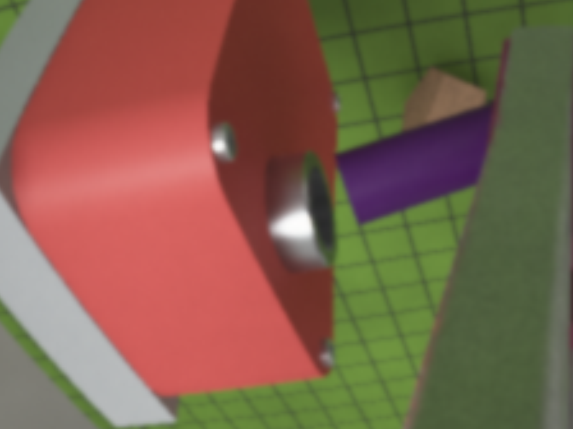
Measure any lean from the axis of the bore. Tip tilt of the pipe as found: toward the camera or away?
As found, the tip is tilted 10.2° toward the camera.
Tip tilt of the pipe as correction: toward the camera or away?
As correction, the tip should be tilted 10.2° away from the camera.
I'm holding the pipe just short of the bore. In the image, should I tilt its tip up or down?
Up
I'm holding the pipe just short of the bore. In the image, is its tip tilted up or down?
Down
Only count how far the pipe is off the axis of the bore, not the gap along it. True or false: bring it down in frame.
True
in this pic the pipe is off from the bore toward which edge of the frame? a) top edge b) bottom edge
a
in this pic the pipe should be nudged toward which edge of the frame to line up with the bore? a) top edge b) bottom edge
b
